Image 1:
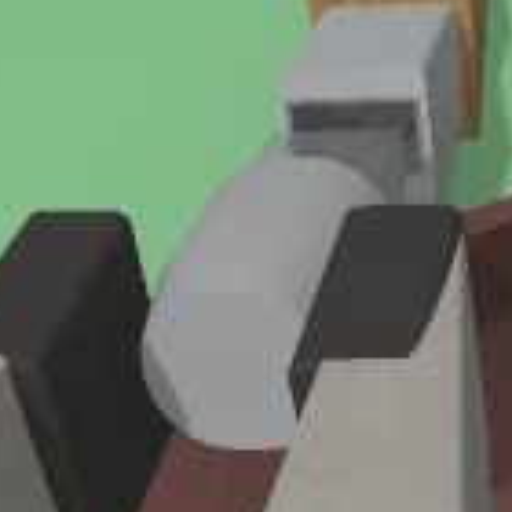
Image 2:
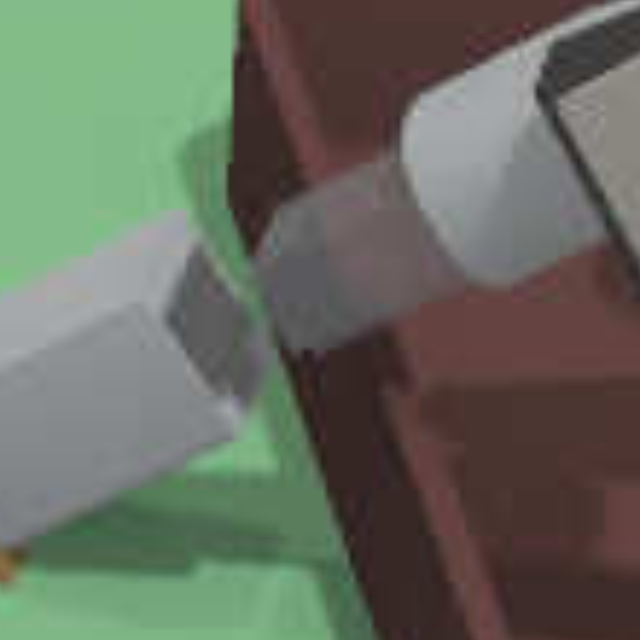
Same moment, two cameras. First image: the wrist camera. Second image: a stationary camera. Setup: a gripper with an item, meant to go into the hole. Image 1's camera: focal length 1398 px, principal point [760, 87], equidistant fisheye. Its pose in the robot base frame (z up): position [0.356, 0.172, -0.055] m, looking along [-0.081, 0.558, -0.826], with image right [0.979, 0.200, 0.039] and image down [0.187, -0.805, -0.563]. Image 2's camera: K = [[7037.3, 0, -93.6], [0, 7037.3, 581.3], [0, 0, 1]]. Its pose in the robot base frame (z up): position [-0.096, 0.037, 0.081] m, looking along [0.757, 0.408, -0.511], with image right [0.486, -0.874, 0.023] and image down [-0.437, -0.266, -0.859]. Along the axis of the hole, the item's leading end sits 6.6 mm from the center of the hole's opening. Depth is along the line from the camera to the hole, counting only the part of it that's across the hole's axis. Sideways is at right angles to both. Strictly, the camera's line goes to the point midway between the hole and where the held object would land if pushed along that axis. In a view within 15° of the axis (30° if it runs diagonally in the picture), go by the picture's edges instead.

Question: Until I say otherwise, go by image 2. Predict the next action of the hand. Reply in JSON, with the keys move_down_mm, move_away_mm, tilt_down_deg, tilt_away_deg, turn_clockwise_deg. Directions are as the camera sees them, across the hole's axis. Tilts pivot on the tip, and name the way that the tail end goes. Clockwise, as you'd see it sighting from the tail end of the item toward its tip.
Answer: {"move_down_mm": 0.1, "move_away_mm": 0.1, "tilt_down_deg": 0, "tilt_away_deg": 0, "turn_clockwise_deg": 0}
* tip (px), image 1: [340, 164]
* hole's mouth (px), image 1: [355, 138]
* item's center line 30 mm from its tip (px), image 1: [257, 328]
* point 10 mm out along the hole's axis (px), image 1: [333, 180]
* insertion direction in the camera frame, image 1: [-0.07, -0.33, 0.94]
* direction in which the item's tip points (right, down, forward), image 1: [-0.07, -0.33, 0.94]
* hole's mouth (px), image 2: [207, 321]
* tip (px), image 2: [281, 282]
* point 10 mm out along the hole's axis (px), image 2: [321, 264]
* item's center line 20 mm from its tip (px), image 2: [513, 166]
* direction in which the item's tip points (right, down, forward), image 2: [-0.80, 0.39, 0.46]
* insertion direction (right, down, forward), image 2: [-0.80, 0.39, 0.46]
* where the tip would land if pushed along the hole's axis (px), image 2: [206, 320]
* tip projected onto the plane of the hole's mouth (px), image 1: [355, 136]
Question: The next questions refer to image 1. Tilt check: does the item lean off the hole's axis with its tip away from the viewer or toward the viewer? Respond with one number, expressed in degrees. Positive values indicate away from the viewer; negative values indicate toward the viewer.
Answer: 0
